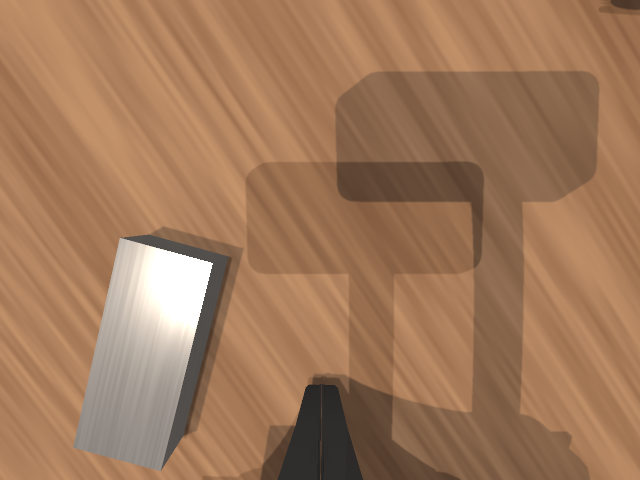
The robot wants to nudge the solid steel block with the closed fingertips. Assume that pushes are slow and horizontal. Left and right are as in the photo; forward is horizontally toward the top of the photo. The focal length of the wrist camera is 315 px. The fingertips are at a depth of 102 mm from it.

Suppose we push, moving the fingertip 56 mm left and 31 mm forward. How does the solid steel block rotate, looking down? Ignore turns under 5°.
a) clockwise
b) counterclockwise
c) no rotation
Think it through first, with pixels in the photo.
The push goes from [321, 388] to [145, 294].
In the photo, it goes mostly left.
The center of mass is at [154, 347]. Projected to the push's height, it's at [160, 343].
The push's line passes above the center of mass.
Pushing left, above the center of mass, turns it counterclockwise.
Answer: b

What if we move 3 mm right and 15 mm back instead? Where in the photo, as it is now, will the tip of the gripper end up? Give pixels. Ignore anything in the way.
[329, 434]

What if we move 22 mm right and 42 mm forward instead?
[392, 261]
